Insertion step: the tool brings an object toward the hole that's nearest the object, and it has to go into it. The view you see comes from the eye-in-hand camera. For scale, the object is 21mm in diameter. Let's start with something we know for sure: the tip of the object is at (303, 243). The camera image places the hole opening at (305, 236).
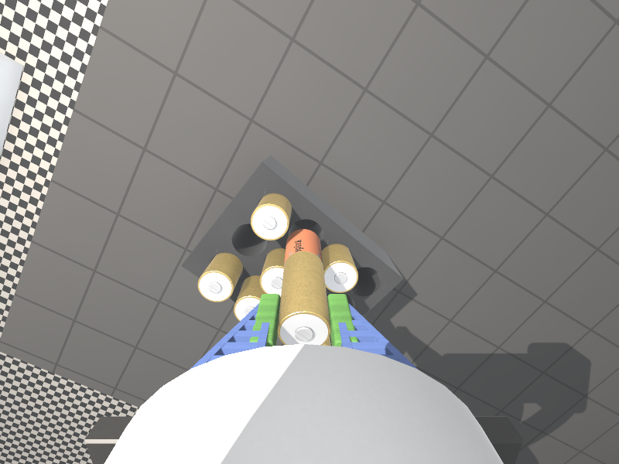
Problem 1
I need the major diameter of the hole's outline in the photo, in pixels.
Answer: 35 px
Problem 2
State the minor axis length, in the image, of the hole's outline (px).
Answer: 33 px
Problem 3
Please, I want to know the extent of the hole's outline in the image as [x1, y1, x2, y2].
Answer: [288, 219, 323, 252]
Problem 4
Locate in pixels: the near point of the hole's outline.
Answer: (305, 219)
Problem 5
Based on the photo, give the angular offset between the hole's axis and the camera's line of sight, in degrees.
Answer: 21 degrees
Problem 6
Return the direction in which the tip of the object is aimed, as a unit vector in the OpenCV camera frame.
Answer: [-0.01, -0.43, 0.90]
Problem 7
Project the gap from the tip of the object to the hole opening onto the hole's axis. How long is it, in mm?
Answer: 8.1 mm
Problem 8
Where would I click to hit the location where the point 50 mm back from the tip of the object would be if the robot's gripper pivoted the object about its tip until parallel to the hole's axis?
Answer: (303, 286)
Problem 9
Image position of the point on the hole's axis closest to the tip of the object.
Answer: (306, 240)
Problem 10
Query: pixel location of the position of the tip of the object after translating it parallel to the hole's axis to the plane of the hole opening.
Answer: (303, 239)
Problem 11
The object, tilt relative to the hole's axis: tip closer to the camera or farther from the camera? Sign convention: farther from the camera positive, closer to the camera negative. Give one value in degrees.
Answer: -7
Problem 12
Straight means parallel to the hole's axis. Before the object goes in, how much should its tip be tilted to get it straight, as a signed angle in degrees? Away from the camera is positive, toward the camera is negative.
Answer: +7°
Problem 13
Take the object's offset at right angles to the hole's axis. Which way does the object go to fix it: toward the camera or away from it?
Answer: Toward the camera, 2.2 mm.
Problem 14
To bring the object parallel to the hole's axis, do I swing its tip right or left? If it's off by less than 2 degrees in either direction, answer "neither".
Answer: neither
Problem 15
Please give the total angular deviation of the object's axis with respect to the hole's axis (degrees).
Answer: 7 degrees
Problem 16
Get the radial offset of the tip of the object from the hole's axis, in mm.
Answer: 2.8 mm
